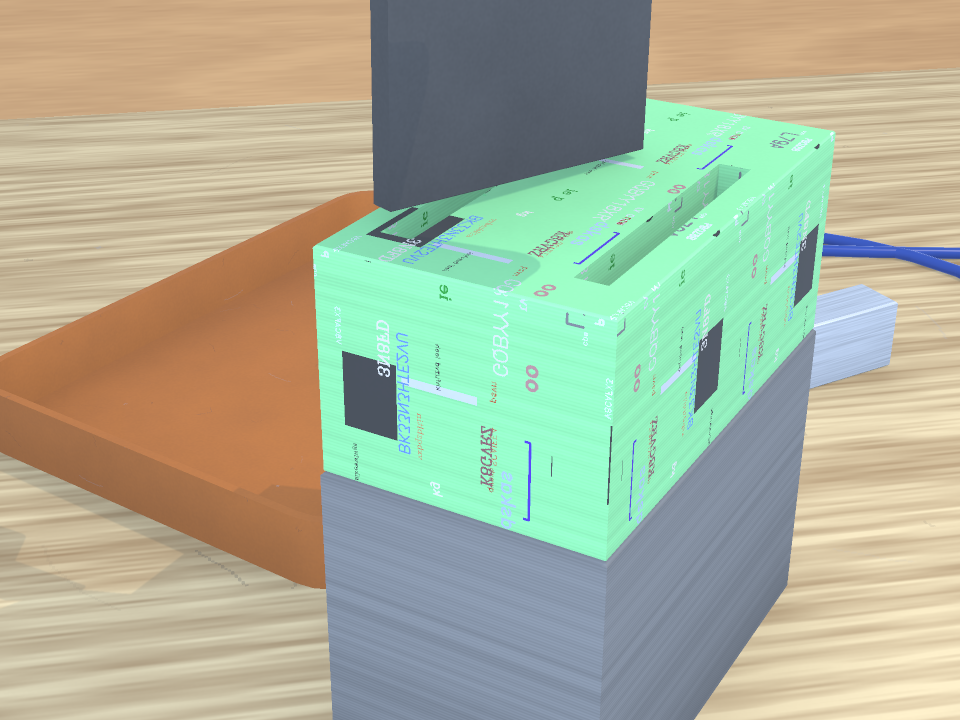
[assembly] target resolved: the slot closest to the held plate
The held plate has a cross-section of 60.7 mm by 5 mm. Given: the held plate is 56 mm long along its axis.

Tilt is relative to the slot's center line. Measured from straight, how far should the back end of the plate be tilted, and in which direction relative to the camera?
2°, toward the camera

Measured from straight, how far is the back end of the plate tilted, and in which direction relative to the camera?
2°, away from the camera

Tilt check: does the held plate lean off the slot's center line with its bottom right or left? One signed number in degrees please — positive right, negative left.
0

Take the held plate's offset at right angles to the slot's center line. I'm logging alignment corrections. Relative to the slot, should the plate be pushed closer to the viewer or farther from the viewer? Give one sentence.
It should be pushed farther from the viewer.

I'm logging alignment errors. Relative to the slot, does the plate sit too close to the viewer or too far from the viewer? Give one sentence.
It sits too close to the viewer.

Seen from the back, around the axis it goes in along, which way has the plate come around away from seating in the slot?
Clockwise
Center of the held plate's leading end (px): (515, 175)
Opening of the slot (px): (485, 180)
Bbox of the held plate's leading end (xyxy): [373, 143, 643, 212]
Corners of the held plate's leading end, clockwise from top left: (373, 204), (625, 143), (643, 149), (390, 212)
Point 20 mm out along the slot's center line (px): (485, 77)
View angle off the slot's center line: 69 degrees
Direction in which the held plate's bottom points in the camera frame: [-0.01, 0.91, 0.42]
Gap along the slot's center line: 3 mm
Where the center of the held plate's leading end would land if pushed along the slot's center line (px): (515, 189)
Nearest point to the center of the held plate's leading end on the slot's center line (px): (485, 167)
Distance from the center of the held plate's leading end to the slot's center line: 7 mm
